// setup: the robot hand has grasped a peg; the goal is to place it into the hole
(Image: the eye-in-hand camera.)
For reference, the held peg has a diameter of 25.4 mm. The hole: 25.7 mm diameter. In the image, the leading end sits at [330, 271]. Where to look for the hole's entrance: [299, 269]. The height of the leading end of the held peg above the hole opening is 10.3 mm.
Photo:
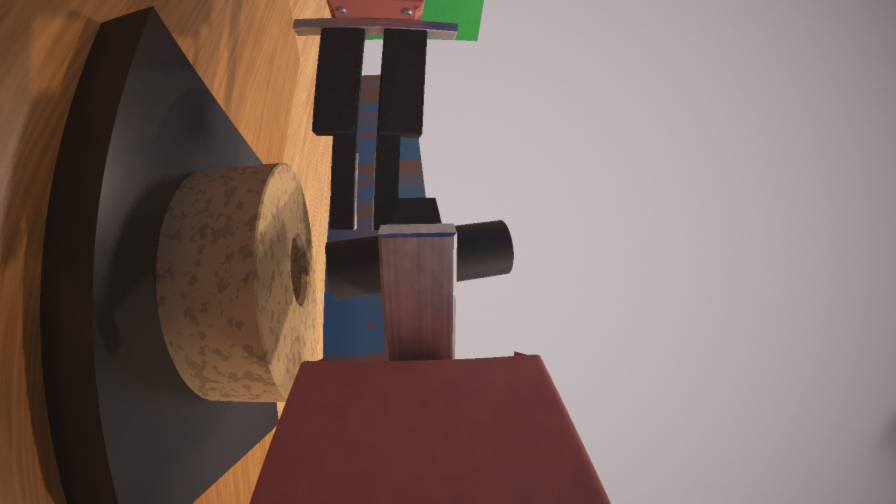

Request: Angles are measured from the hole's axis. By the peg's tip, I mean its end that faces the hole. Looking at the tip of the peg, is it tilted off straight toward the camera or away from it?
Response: Toward
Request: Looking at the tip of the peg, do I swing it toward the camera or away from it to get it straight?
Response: Away
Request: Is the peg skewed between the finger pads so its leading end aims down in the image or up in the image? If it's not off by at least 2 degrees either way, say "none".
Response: Down
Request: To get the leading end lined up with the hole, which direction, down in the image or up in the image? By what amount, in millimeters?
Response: 1.3 mm up
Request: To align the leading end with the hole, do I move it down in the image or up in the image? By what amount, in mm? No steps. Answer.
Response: 1.3 mm up
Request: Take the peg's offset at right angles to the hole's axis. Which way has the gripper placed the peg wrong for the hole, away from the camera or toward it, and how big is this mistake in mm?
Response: Away from the camera, 15.5 mm.
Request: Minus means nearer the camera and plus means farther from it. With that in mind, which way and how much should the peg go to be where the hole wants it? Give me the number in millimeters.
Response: -15.5 mm
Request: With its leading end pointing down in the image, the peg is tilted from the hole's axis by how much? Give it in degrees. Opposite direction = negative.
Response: 5
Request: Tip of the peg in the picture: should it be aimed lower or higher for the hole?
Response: higher
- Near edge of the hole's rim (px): [291, 269]
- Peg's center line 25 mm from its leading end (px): [386, 263]
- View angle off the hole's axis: 77 degrees
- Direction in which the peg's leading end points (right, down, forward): [-0.97, 0.13, -0.20]
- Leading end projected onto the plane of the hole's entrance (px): [307, 272]
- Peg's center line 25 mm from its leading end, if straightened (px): [386, 268]
